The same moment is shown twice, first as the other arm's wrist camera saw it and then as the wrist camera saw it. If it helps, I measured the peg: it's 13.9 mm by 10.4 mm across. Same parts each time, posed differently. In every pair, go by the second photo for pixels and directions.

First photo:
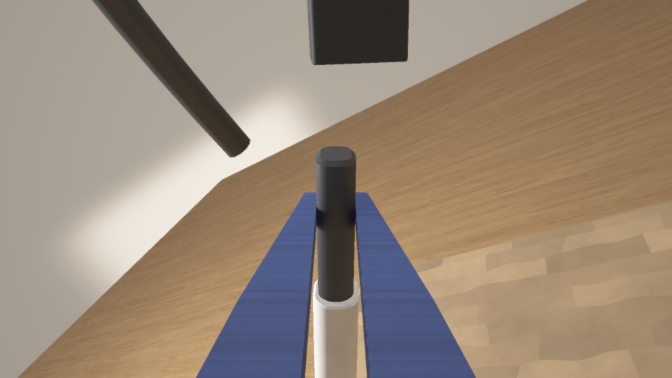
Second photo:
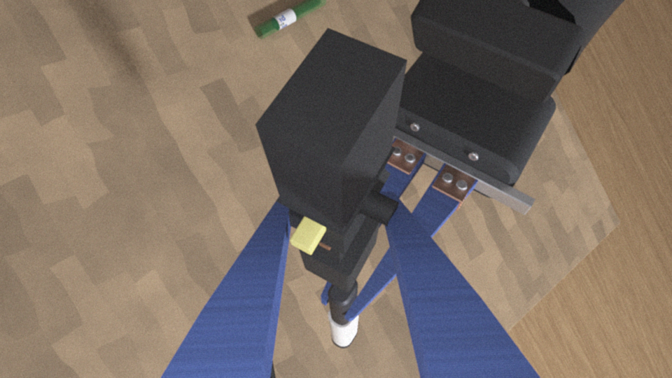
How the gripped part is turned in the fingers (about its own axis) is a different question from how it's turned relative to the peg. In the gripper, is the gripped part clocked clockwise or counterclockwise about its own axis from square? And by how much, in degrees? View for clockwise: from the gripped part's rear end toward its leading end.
Clockwise, 32 degrees
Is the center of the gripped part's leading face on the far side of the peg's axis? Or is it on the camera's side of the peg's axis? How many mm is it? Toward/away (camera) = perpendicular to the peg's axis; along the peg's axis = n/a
Far side, 7 mm
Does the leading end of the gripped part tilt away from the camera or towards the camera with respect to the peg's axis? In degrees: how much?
Away, 3 degrees
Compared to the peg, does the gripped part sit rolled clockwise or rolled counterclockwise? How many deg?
Counterclockwise, 5 degrees
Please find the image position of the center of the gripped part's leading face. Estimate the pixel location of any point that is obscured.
(340, 254)
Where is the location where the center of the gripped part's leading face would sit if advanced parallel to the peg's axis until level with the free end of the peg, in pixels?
(341, 273)

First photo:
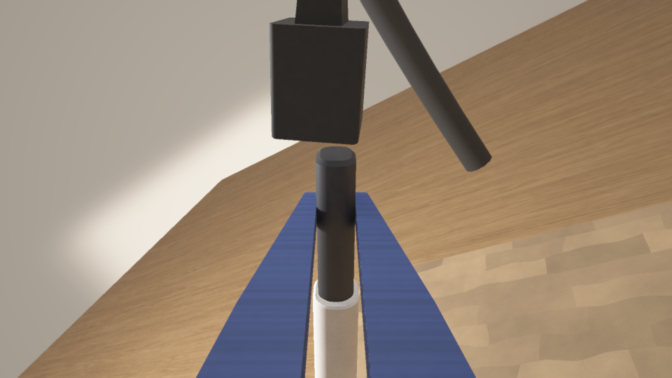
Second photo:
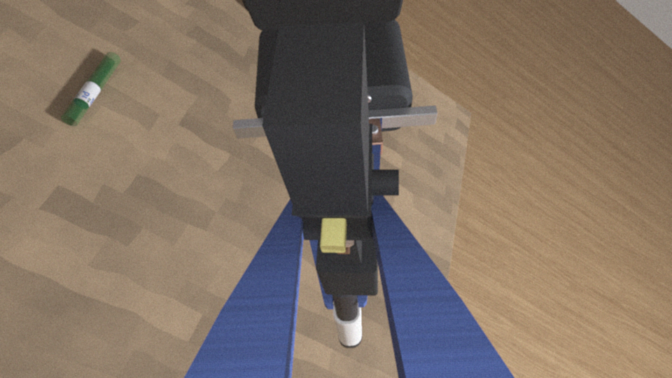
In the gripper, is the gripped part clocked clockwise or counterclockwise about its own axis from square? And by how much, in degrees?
Clockwise, 5 degrees
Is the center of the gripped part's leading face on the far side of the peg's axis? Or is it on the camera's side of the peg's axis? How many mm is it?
Far side, 3 mm
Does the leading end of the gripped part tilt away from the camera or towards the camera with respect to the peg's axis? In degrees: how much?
Towards, 1 degree
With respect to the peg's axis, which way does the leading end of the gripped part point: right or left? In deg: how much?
Right, 2 degrees
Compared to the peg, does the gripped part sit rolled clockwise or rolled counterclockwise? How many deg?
Clockwise, 5 degrees
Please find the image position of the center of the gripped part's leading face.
(352, 265)
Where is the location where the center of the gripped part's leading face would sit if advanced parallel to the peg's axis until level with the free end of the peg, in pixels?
(352, 271)

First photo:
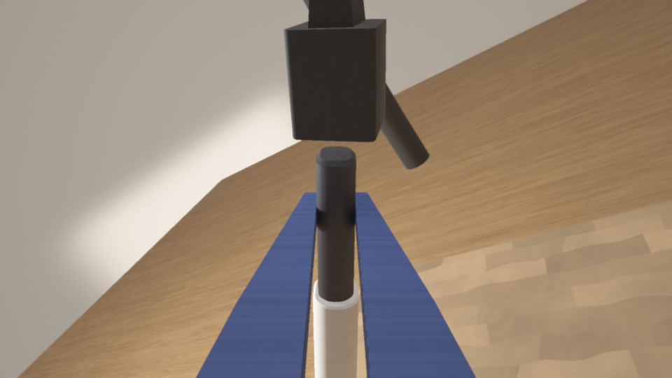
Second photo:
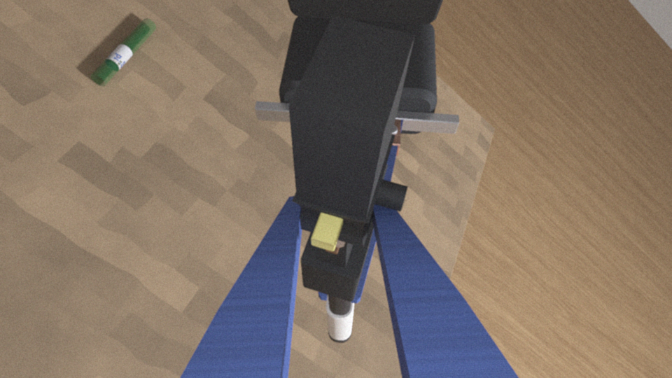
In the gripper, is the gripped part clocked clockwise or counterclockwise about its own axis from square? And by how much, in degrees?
Clockwise, 19 degrees
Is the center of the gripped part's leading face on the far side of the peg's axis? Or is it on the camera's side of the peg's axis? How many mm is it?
0 mm
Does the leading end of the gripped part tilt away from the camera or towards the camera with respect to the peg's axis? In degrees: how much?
Towards, 2 degrees
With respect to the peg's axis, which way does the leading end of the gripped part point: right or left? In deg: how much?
Left, 2 degrees
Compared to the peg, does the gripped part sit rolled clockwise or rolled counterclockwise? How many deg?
Clockwise, 11 degrees
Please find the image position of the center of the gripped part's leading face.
(336, 266)
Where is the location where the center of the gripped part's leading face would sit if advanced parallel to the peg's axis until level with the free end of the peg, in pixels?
(336, 272)
